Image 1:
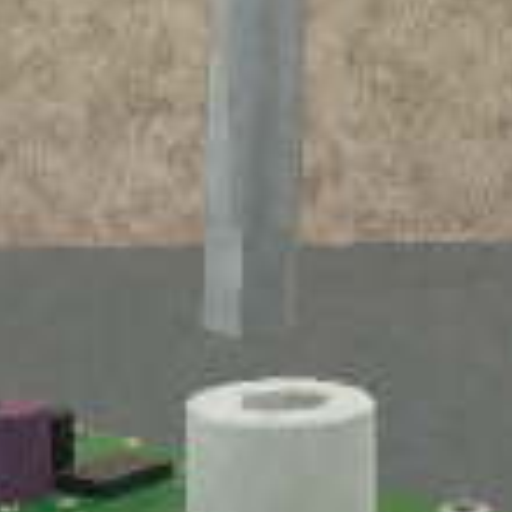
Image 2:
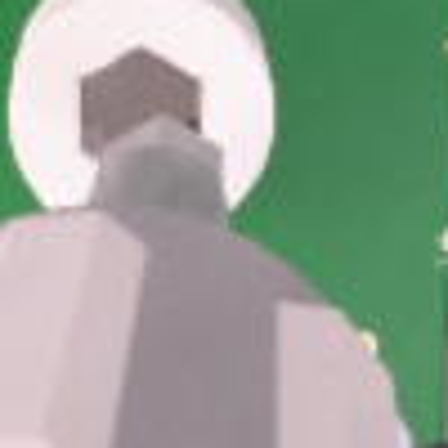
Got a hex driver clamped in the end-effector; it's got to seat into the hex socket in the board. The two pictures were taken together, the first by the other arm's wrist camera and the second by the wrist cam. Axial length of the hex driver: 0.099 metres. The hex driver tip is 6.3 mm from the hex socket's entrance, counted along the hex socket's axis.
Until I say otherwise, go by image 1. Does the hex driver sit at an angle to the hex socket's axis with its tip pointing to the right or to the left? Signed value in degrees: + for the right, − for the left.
-3
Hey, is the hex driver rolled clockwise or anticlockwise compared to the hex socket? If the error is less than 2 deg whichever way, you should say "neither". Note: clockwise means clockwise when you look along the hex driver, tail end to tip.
neither
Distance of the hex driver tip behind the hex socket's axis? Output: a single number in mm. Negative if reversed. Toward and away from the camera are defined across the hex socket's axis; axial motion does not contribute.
0.6
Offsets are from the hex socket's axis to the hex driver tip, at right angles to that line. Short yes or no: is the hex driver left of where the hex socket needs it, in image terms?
Yes
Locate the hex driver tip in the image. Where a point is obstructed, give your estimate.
(248, 332)
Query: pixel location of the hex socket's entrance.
(279, 399)
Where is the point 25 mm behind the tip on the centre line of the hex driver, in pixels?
(259, 58)
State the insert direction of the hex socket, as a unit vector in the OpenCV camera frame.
[0.01, 0.99, 0.12]
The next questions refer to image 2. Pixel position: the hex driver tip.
(163, 179)
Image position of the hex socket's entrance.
(141, 117)
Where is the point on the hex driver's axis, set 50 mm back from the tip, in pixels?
(120, 420)
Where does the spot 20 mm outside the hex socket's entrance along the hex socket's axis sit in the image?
(142, 197)
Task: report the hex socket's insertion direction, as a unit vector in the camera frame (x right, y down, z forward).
[0.03, -0.34, 0.94]
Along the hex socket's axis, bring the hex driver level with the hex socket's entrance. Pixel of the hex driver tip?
(162, 154)
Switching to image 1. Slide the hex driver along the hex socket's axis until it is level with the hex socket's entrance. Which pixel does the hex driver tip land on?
(249, 399)
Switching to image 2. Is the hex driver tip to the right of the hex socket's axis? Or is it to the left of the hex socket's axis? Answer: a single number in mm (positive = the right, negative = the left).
1.4
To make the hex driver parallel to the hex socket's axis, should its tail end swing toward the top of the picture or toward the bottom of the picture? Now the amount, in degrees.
down, 2 deg
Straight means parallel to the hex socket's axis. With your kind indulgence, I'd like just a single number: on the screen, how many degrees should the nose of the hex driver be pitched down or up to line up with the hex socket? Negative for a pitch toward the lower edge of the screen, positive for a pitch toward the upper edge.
+2°
